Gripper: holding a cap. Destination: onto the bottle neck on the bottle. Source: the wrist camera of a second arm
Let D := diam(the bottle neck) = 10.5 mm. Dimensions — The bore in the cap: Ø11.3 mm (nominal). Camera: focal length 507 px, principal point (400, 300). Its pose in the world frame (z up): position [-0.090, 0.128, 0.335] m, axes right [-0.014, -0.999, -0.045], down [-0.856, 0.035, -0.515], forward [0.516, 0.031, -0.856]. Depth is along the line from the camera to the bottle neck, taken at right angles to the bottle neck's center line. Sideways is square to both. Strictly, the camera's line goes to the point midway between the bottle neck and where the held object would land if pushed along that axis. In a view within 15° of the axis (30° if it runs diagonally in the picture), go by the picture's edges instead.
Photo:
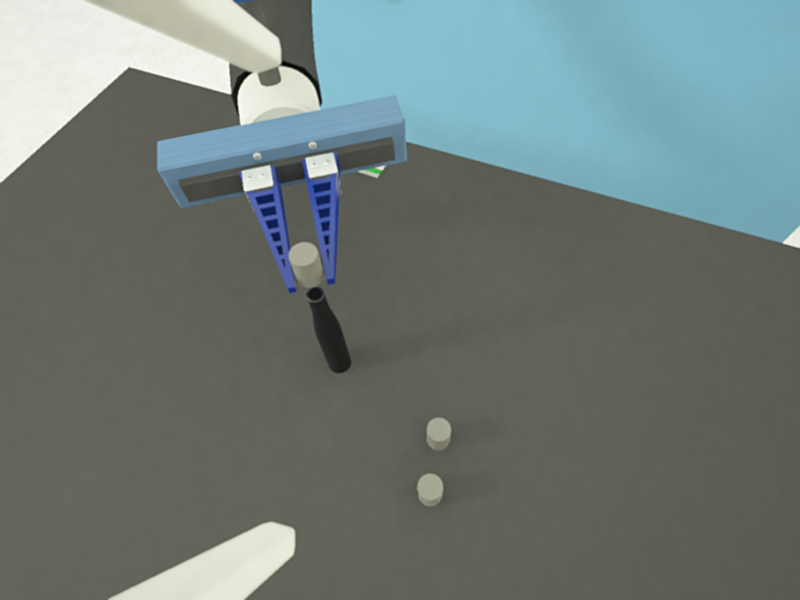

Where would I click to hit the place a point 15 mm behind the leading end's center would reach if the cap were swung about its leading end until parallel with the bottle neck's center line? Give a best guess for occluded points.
(304, 260)
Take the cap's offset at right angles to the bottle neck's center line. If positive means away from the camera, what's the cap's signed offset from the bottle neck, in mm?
+6.4 mm
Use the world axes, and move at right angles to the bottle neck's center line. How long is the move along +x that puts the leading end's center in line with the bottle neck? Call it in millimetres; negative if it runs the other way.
-6.3
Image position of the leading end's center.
(310, 276)
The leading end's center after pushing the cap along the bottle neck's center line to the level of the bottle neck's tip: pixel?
(313, 284)
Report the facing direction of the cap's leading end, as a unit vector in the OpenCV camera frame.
[0.02, 0.49, 0.87]
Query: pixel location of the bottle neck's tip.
(315, 293)
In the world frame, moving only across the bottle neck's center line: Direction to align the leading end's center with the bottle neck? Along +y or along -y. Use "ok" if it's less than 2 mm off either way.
ok
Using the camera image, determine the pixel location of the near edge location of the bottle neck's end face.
(317, 301)
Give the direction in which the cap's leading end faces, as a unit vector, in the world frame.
[0.03, 0.03, -1.00]
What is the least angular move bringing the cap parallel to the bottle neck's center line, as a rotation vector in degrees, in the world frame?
[-2, 2, 0]
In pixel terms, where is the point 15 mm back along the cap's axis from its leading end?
(305, 260)
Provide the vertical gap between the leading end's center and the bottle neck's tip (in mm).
8.8
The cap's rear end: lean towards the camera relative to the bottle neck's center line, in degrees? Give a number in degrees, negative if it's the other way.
2
